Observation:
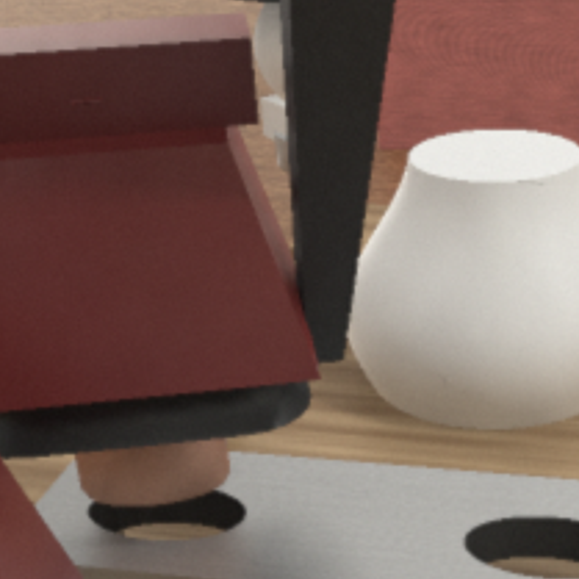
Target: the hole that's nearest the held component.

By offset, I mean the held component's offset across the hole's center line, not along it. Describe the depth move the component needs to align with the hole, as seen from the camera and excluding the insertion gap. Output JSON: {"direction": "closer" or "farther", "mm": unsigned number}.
{"direction": "closer", "mm": 1.7}

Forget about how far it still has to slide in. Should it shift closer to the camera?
Yes

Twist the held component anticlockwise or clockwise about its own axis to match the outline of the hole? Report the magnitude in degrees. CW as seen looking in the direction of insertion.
clockwise, 21°

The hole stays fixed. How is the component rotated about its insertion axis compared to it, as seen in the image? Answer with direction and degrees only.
counterclockwise 21 degrees

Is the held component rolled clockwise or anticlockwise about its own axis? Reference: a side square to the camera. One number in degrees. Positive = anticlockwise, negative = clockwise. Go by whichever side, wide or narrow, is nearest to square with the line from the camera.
-5

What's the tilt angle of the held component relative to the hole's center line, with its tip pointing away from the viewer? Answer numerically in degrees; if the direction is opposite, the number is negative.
0
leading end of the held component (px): (156, 483)
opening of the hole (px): (166, 510)
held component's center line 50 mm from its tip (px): (104, 166)
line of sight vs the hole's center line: 58°
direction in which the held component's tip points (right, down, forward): [0.03, 0.83, 0.56]

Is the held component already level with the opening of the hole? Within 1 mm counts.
no
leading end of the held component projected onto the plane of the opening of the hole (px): (160, 506)
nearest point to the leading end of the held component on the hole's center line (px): (162, 487)
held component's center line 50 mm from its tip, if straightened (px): (104, 166)
